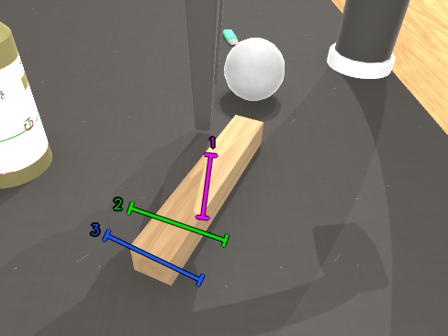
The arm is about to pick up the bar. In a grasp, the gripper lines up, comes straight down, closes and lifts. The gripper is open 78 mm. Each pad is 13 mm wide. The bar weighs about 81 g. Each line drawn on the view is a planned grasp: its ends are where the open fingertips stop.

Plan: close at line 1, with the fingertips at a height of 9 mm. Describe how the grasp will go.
A finger hits the bar on the way in.
